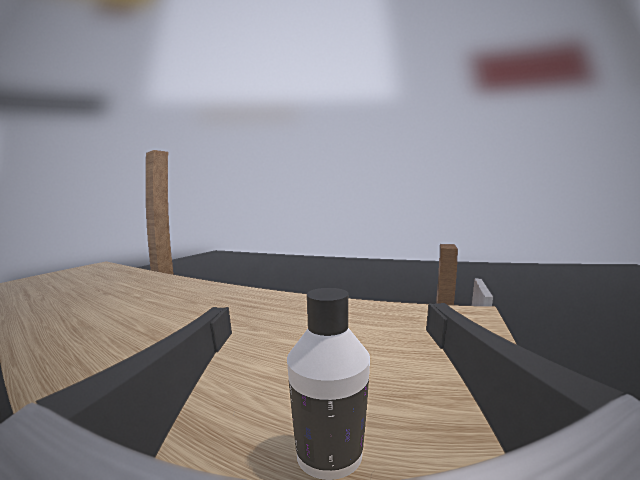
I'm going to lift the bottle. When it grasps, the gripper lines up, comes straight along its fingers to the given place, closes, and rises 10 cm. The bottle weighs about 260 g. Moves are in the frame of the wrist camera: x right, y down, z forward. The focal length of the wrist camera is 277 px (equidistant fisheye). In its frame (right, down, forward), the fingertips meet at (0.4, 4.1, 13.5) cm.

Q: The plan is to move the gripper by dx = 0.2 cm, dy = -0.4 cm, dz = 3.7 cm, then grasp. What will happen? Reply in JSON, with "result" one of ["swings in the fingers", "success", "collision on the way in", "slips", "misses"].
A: {"result": "slips"}

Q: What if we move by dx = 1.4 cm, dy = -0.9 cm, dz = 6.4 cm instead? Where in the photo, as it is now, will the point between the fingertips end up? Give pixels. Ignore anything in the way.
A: (344, 284)

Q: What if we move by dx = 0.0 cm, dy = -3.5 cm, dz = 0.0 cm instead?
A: (329, 252)

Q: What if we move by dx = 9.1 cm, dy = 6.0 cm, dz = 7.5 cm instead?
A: (431, 357)

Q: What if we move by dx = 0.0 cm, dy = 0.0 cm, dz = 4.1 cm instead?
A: (326, 303)
